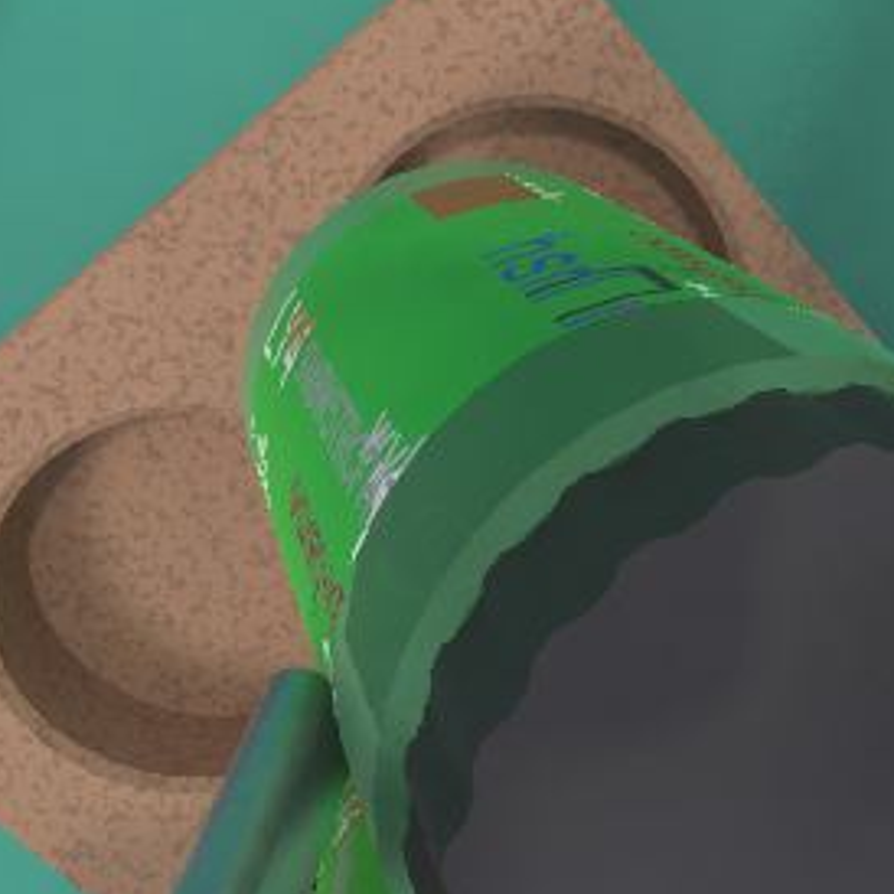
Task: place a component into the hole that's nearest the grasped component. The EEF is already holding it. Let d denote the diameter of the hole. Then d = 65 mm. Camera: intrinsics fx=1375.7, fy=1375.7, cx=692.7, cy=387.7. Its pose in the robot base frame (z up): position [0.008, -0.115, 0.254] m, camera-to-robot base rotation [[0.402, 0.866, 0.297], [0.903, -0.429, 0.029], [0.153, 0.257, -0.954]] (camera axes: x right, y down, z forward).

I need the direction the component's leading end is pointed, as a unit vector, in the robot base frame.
[-0.15, -0.20, -0.97]
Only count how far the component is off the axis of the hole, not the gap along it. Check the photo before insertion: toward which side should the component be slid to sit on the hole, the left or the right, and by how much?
The right, 10.7 mm
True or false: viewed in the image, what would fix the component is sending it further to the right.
True
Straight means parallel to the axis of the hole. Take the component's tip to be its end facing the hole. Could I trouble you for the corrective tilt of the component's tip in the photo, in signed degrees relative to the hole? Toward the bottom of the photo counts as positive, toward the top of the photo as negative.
+3°
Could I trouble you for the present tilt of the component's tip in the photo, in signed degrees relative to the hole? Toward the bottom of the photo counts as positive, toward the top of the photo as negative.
-3°
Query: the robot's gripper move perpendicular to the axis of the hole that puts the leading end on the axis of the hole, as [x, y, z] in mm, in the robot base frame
[0.9, 11.3, 0.0]
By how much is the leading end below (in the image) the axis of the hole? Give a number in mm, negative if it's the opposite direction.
3.7
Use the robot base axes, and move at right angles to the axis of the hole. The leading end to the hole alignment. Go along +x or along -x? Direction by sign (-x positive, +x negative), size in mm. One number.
-0.9
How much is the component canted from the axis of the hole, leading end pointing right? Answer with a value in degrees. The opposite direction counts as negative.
-14
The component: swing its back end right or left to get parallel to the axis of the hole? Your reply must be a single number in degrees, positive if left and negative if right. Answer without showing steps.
14
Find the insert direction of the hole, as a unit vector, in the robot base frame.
[0.00, 0.00, -1.00]
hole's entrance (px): (538, 312)
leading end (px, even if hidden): (472, 380)
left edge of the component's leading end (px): (257, 404)
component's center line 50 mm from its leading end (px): (584, 513)
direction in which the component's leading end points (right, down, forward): [-0.39, -0.30, 0.87]
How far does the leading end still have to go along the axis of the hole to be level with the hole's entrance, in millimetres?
Can't tell exactly when looking along the axis: probably 24 to 47 mm. A side view would help.
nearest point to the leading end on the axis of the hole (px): (547, 351)
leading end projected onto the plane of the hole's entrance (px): (472, 337)
